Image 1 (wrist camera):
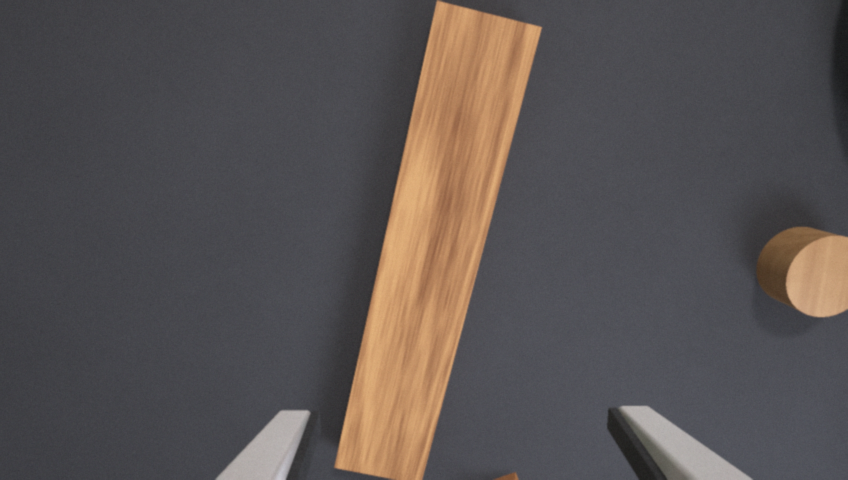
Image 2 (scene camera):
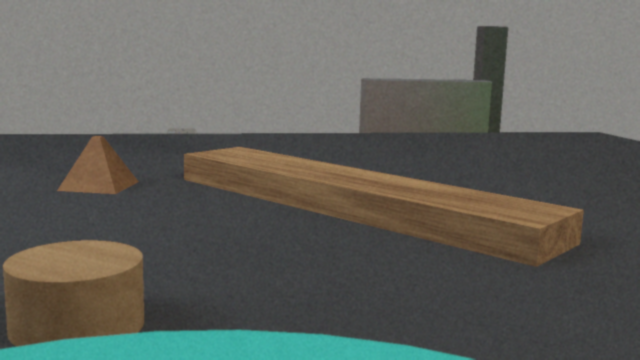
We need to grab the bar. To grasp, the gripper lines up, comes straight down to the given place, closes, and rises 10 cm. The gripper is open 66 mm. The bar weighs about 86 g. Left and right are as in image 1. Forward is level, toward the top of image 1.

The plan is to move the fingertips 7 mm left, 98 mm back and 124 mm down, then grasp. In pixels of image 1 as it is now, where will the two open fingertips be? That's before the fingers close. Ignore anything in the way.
[360, 455] and [489, 453]

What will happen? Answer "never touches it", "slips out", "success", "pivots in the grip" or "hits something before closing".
hits something before closing
